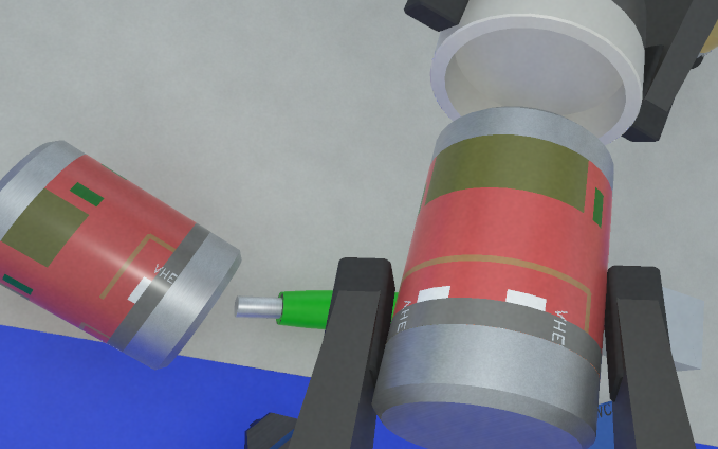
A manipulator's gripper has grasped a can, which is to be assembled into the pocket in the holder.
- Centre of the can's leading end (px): (524, 157)
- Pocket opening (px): (534, 94)
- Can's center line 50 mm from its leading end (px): (486, 400)
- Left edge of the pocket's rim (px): (444, 79)
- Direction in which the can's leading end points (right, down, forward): [0.14, -0.80, 0.58]
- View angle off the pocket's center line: 50°
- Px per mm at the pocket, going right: 4.6
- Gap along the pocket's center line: 16.1 mm
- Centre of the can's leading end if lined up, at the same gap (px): (523, 154)
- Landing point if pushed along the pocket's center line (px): (534, 98)
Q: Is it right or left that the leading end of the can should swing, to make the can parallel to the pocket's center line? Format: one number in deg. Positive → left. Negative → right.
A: -1
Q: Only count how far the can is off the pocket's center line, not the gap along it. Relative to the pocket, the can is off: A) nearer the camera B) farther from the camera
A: B
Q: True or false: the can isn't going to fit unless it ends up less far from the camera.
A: True
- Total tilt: 1°
